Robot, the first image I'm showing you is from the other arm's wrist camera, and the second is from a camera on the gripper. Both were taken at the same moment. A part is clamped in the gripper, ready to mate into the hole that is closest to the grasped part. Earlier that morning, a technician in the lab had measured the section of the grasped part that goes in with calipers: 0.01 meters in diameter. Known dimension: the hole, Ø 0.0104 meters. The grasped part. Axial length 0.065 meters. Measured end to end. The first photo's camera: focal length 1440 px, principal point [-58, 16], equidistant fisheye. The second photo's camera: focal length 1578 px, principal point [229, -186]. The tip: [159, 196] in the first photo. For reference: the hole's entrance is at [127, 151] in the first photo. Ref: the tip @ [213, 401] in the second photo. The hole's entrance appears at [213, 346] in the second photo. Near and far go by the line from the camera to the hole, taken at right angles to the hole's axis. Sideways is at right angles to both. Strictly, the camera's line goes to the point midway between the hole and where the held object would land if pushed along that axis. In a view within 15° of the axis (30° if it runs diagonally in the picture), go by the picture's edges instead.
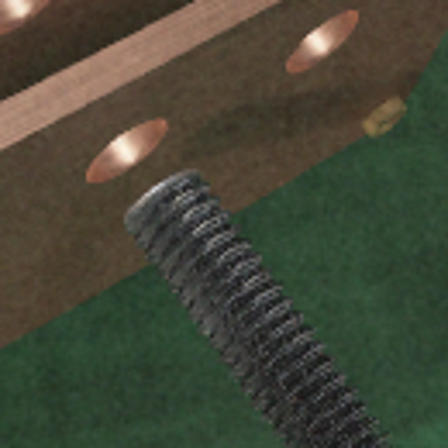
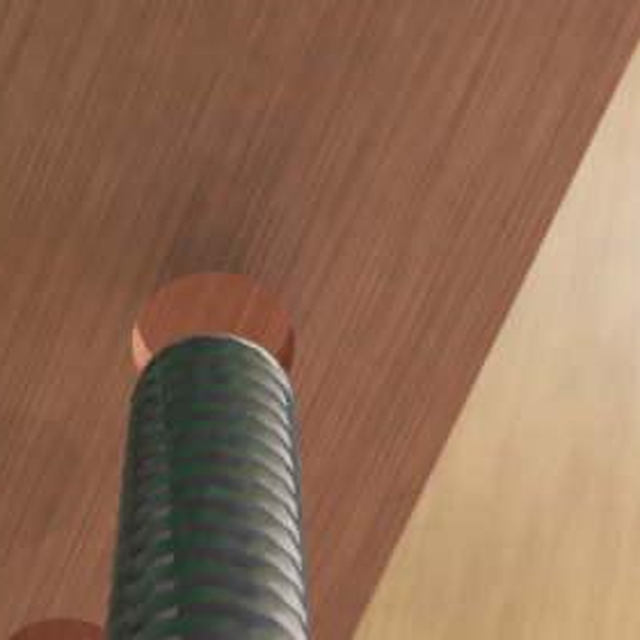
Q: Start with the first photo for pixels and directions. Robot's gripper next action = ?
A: It's lined up and straight, so push it straight in.
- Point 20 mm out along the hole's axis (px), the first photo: [237, 303]
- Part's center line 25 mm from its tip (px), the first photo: [301, 392]
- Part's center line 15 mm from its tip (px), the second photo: [209, 572]
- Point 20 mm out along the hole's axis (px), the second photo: [211, 558]
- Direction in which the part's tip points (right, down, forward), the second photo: [0.00, -0.21, 0.98]
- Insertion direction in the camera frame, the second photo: [-0.01, -0.21, 0.98]
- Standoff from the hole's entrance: 6.1 mm
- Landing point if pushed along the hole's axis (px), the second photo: [213, 346]
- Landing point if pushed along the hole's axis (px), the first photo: [127, 151]
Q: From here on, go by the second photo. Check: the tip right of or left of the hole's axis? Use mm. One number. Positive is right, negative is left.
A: 0.0
